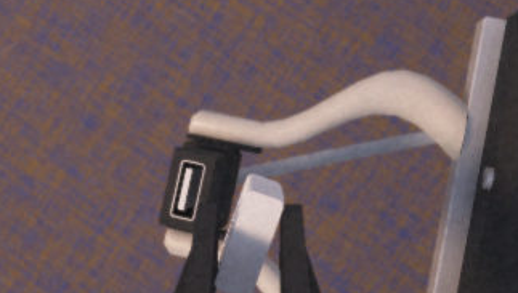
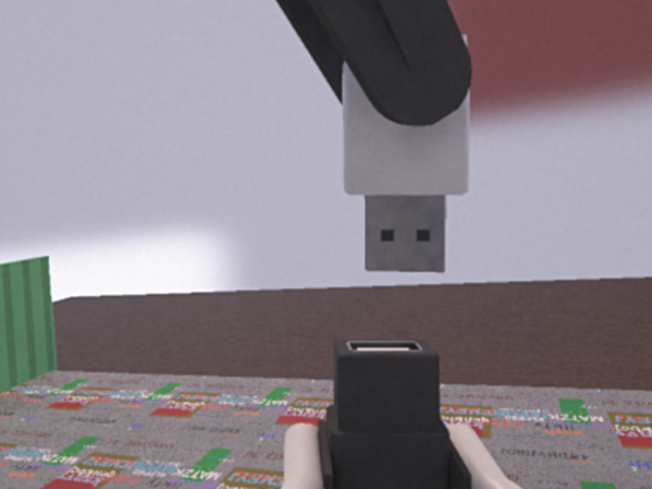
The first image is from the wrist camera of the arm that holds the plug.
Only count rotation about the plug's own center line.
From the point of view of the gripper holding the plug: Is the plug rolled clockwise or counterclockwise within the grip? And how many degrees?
clockwise, 19°
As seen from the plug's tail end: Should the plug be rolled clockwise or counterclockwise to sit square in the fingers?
counterclockwise
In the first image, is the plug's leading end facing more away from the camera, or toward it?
away
